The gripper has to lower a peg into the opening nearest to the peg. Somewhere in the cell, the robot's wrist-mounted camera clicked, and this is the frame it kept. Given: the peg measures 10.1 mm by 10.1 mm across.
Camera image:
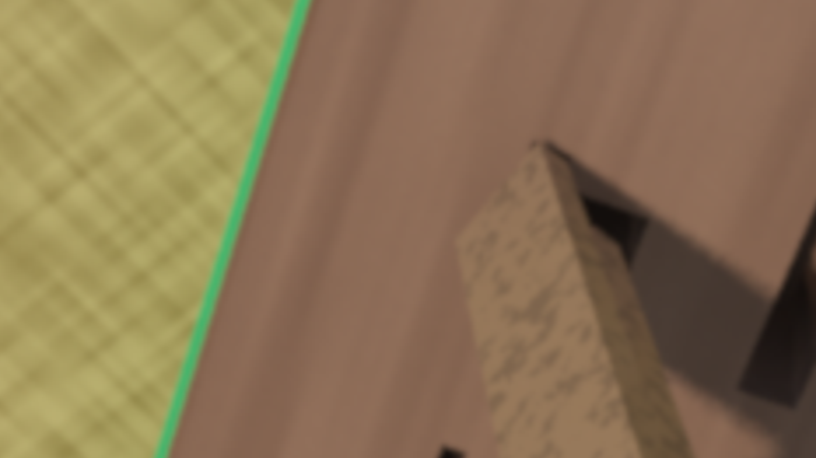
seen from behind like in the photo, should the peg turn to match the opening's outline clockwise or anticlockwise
anticlockwise
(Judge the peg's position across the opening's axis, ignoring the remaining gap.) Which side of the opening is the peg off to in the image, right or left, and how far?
Left, 2 mm
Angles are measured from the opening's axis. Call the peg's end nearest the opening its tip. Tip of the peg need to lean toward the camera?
Yes
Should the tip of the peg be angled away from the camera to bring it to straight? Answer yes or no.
no
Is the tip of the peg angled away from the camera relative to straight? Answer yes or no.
yes
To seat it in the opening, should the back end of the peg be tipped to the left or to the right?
left
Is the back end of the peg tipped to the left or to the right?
right
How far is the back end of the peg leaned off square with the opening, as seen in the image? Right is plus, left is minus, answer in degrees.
9°
